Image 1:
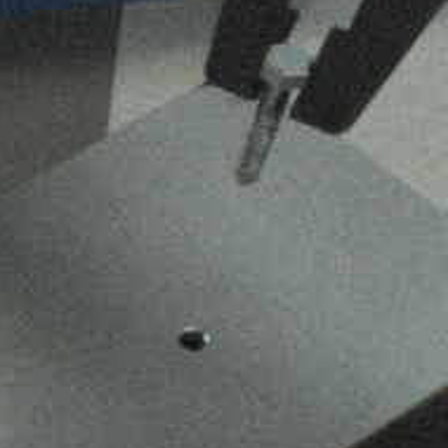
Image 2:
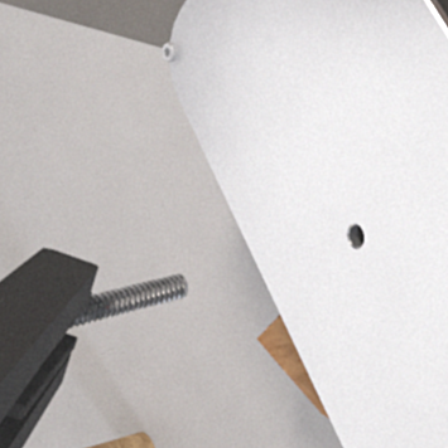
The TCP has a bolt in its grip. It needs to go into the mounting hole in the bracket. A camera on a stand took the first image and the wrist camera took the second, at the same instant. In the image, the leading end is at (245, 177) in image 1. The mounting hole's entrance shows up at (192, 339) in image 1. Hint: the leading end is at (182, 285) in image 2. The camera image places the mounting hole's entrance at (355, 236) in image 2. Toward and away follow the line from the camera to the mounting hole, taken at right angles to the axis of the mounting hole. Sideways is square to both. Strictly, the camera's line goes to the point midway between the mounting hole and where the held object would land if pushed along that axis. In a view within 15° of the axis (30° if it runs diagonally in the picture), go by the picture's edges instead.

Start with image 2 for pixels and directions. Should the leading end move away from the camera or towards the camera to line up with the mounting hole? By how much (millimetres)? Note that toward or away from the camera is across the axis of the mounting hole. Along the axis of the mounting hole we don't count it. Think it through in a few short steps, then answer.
Image 2: leading end at (182, 285), mounting hole at (355, 236)
Image 1: leading end at (245, 177), mounting hole at (192, 339)
Let g be the gap along the axis, d the offset away from image 2's camera, and s the offset downward in image 2
s ≈ 1.3 mm
In image 2 it looks 26.6 mm out along the axis: 0.76 g + 0.65 d = 26.6
In image 1 it looks 25.7 mm out along the axis: 0.69 g - 0.61 d + 0.4 s = 25.7
Solving: g = 35.7 mm, d = -0.9 mm
=> 0.9 mm away
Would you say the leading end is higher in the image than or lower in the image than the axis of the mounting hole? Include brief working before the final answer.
Leading end at (182, 285), mounting hole at (355, 236)
Gap along the axis ≈ 35.9 mm
Pushed straight in, it lands at (360, 242)
Its miss has a component of 7.1 px down in the image
Scale that way ≈ 5.4 px/mm
Offset = 7.1 / 5.4 = 1.3 mm
=> Lower
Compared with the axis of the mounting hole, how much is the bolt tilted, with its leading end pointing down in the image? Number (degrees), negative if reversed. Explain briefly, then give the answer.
Leading end at (182, 285)
10 mm back along its center line: (115, 302)
If it were straight, that would be at (117, 301)
The difference has a component of 0.4 px down in the image
At about 7.04 px/mm, that's 0.4 / 7.04 = 0.1 mm
Its rear end leans asin(0.1 / 10) = 1° that way, so its leading end points up in the image
=> -1
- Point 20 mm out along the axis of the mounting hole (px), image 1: (217, 254)
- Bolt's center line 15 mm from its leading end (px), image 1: (270, 111)
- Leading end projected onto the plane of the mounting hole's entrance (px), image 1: (198, 333)
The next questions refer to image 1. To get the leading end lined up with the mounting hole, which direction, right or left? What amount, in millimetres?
0.6 mm left
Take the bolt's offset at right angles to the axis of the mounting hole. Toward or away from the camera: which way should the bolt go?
Toward the camera
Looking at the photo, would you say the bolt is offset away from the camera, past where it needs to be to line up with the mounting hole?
Yes
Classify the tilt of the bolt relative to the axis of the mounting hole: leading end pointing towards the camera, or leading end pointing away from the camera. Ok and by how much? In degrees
3° away
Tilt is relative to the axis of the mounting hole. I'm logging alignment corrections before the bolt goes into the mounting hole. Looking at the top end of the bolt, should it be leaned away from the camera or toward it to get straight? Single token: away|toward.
away
